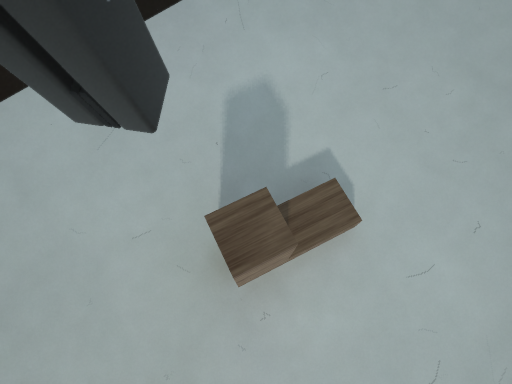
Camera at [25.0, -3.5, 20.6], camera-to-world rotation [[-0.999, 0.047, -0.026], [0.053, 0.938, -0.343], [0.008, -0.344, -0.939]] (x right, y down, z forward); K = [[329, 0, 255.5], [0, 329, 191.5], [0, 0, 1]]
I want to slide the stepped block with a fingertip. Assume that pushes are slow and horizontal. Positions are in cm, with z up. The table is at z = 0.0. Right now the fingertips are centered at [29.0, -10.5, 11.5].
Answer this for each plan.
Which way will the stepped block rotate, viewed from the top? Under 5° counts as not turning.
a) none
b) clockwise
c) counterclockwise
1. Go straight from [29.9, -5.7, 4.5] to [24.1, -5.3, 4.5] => c
